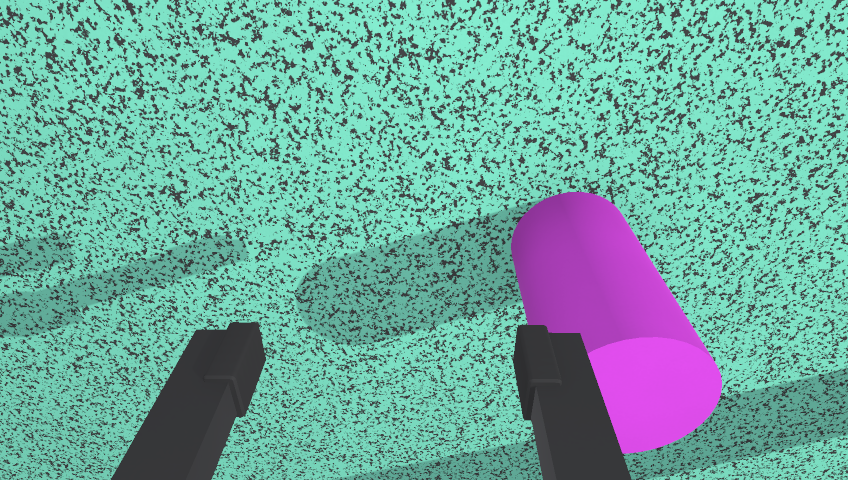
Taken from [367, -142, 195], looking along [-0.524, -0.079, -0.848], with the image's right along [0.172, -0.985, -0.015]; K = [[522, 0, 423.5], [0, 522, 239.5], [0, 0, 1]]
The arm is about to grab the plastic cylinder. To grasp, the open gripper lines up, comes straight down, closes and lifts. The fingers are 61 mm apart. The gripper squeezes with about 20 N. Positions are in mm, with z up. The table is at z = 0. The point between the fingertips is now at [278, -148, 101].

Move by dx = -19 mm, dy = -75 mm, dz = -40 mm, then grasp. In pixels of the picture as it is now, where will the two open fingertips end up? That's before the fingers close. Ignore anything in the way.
[518, 332] and [700, 334]

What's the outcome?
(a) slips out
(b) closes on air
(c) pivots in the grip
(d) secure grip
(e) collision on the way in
d

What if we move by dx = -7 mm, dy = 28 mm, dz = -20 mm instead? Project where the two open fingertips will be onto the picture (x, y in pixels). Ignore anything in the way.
[179, 295] and [399, 297]

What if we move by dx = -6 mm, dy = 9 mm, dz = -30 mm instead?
[258, 280] and [464, 282]

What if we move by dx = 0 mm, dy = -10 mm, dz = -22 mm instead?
[321, 293] and [539, 295]

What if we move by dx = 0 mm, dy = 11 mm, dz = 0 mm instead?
[218, 335] and [471, 337]

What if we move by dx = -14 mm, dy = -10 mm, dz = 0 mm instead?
[300, 386] and [537, 389]

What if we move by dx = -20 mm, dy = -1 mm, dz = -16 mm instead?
[282, 353] and [493, 355]

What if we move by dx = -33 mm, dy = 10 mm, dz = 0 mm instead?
[226, 423] and [448, 426]
